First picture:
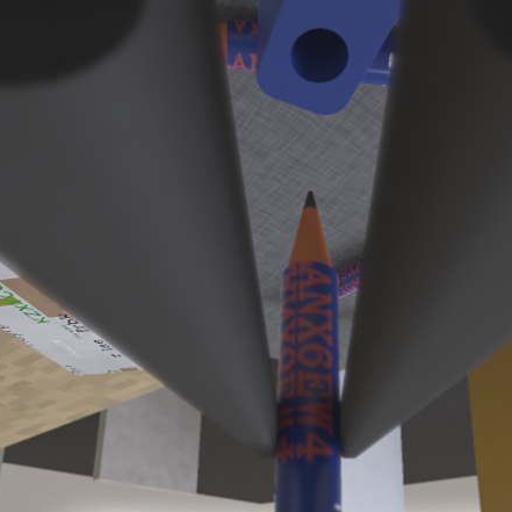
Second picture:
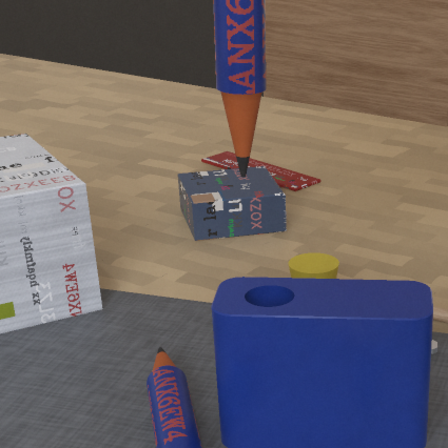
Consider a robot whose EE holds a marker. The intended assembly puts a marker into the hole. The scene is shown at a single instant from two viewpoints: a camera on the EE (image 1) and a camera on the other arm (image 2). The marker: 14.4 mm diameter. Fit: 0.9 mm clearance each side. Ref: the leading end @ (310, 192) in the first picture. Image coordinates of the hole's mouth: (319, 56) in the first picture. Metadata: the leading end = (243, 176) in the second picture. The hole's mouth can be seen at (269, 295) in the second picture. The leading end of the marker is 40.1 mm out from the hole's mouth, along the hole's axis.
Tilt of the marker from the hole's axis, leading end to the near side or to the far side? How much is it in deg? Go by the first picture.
Far side, 2°

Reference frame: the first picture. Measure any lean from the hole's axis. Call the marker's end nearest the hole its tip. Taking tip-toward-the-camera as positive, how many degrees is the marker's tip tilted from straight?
-2 degrees

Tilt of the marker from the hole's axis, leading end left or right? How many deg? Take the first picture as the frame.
0°

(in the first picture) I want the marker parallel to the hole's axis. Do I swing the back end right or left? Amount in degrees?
0°

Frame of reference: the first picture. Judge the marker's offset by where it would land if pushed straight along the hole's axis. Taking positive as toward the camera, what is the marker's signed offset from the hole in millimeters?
-5.9 mm
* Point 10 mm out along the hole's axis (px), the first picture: (319, 84)
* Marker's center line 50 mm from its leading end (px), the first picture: (309, 364)
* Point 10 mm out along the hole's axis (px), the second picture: (268, 267)
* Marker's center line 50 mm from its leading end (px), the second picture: (239, 3)
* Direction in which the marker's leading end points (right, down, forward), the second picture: [-0.05, 0.87, 0.49]
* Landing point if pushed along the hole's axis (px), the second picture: (249, 295)
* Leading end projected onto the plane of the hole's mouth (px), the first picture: (310, 76)

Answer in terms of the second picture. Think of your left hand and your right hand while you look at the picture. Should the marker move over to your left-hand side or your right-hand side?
It should move over to the right-hand side.

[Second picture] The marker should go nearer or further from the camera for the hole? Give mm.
Nearer, 0.9 mm.
